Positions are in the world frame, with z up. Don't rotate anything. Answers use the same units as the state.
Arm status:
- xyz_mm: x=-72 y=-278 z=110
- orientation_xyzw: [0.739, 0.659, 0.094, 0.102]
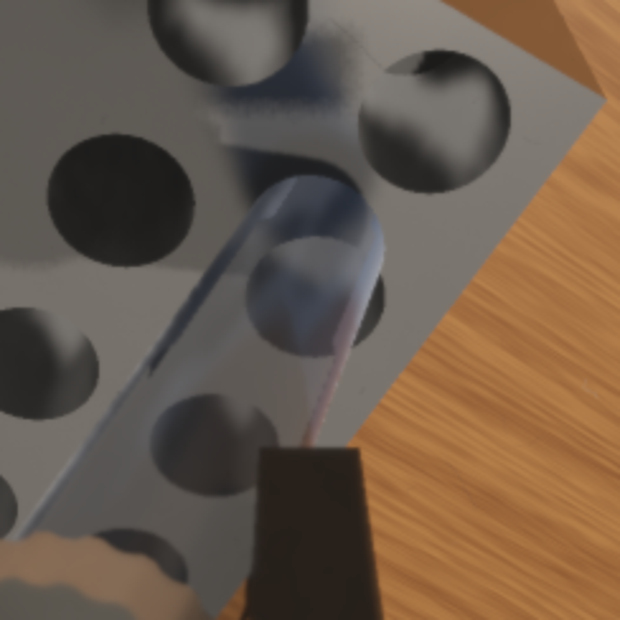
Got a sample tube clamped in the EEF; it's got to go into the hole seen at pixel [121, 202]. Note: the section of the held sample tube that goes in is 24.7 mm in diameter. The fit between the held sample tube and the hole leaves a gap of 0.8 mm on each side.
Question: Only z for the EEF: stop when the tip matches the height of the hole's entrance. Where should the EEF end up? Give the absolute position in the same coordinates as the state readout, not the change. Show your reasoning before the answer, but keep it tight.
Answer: Now at x=-72 y=-278 z=110
Move by x=0 y=0 z=-10
x: -72 + 0 = -72
y: -278 + 0 = -278
z: 110 - 10 = 100
Answer: x=-72 y=-278 z=100

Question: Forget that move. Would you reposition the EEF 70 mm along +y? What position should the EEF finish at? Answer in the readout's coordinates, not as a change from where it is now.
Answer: x=-72 y=-208 z=110
